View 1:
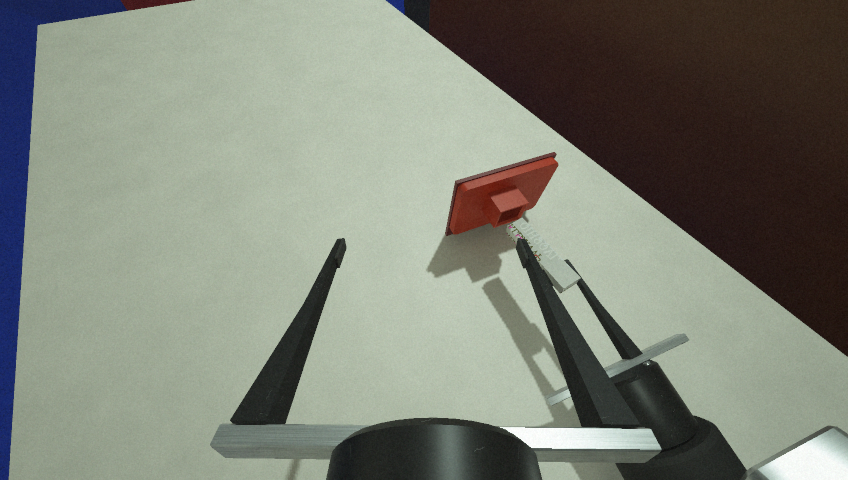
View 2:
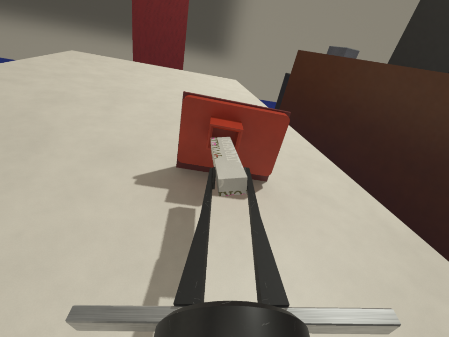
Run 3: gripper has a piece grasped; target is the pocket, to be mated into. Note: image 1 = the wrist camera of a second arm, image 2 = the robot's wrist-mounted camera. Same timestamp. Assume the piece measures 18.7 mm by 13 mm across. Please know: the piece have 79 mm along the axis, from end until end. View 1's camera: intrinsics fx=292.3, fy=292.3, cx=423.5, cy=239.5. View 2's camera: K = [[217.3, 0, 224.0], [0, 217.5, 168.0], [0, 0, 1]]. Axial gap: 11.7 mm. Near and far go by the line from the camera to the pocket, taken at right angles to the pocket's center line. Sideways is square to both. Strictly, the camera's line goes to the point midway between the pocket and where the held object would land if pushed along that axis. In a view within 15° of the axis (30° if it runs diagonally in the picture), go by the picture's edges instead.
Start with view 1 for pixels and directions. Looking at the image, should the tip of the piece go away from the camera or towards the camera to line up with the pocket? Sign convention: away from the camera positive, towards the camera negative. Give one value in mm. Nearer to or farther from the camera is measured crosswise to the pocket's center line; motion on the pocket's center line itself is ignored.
+2.5

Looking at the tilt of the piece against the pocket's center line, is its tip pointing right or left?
Left

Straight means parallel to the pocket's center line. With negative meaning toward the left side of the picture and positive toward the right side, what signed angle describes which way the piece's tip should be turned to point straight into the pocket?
+7°

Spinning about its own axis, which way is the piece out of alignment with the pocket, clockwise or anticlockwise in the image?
It's out anticlockwise.

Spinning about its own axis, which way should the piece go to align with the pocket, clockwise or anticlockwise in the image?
It should go clockwise.

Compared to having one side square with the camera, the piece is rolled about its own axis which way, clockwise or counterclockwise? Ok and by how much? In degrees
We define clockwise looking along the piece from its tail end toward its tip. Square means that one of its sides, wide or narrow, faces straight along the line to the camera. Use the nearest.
Clockwise, 26°
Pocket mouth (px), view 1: x=510, y=215
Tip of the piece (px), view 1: x=513, y=225
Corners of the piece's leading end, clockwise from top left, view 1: x=506, y=226, x=522, y=217, x=520, y=224, x=505, y=232
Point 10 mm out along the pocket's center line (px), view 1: x=516, y=222
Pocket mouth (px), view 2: x=224, y=139
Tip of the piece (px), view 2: x=220, y=143
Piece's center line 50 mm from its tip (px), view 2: x=227, y=166
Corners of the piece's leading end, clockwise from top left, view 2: x=210, y=137, x=230, y=136, x=230, y=149, x=211, y=150
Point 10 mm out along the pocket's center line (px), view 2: x=224, y=143
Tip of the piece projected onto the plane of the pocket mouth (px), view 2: x=220, y=138
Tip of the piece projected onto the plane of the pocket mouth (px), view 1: x=507, y=216

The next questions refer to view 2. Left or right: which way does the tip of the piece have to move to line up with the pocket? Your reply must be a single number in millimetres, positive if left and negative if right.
-3.8

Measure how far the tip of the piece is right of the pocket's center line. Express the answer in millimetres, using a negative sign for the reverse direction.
-3.8
